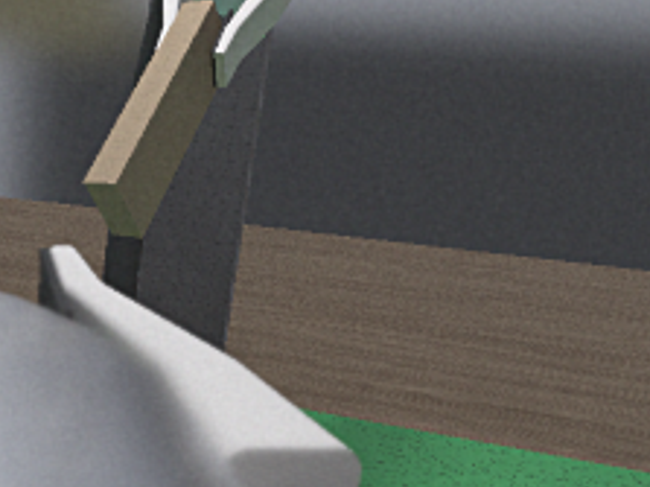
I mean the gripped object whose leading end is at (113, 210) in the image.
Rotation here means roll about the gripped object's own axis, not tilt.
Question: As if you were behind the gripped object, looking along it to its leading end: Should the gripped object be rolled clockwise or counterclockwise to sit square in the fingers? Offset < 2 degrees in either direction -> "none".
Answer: counterclockwise
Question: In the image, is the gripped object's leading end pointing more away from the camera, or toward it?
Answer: toward
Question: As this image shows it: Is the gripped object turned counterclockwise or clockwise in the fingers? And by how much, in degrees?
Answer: 11 degrees counterclockwise
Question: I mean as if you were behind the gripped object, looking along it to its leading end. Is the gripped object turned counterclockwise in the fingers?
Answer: no
